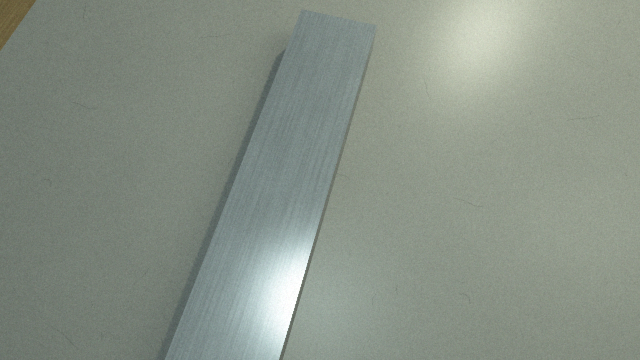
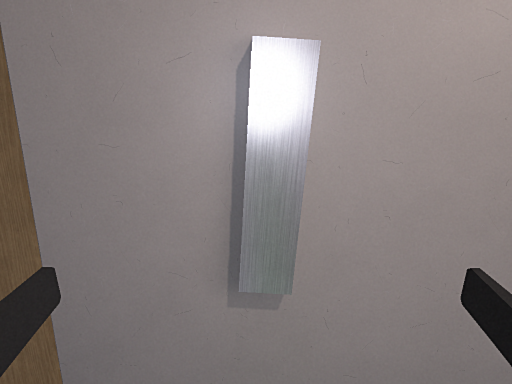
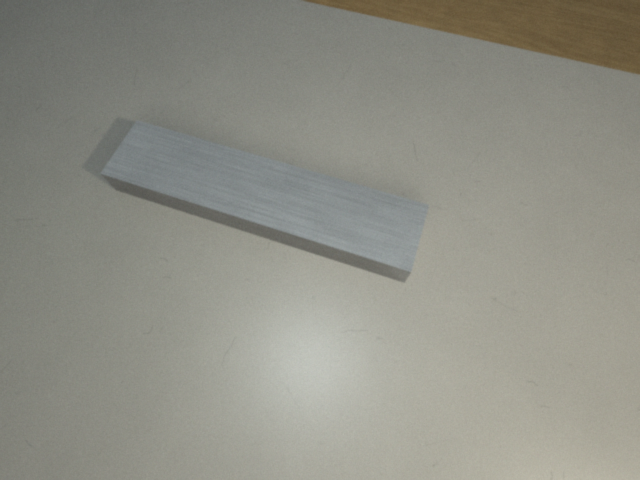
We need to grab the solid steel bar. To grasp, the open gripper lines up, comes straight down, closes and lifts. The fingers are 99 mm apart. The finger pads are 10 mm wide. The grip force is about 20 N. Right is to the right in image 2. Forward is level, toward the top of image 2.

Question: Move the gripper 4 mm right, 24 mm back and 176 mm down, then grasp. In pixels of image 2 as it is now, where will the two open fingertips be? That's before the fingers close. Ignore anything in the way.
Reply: (196, 170) and (332, 170)

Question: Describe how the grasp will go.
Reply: It's held firmly, and lifts cleanly.

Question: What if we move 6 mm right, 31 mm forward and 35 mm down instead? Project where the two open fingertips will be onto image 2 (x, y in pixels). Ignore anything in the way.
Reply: (116, 131) and (441, 131)

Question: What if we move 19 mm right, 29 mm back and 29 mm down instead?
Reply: (172, 303) and (457, 304)
